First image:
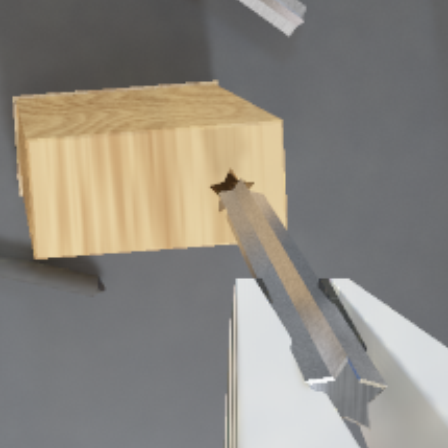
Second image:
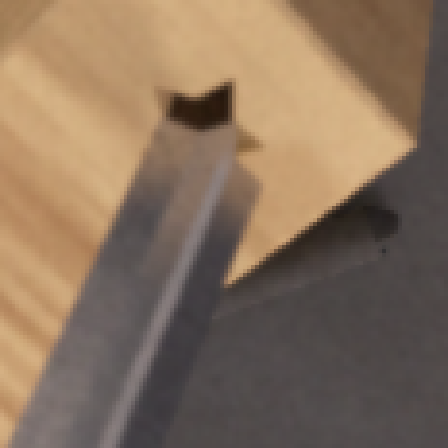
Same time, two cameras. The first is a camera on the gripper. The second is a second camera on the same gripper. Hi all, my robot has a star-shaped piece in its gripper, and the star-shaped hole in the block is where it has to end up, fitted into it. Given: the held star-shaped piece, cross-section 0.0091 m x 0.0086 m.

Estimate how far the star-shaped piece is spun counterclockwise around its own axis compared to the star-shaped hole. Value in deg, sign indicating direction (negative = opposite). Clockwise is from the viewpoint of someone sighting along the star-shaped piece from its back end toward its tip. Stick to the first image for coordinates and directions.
-4.4

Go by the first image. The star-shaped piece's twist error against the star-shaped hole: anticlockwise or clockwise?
The twist error is clockwise.

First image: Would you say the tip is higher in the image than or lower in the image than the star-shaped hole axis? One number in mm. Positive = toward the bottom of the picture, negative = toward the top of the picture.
0.6

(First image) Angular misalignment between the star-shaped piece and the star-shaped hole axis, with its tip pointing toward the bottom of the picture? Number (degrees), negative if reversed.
0.0
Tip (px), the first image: (240, 199)
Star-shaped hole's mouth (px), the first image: (231, 191)
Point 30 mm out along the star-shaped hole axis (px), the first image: (277, 233)
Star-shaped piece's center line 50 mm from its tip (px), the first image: (285, 283)
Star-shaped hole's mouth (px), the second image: (199, 132)
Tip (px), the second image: (203, 161)
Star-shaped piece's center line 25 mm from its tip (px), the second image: (108, 381)
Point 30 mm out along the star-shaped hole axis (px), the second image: (132, 364)
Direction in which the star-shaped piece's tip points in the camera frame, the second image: [0.29, -0.71, 0.64]
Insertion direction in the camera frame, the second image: [0.19, -0.67, 0.72]
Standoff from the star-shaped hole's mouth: 4.1 mm
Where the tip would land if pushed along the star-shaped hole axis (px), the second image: (211, 134)
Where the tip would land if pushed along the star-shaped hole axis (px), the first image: (234, 194)

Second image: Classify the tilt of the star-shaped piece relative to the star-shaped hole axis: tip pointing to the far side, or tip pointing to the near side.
Near side

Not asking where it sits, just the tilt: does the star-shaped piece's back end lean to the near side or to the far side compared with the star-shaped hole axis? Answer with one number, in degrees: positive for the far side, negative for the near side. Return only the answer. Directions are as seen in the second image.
6.5
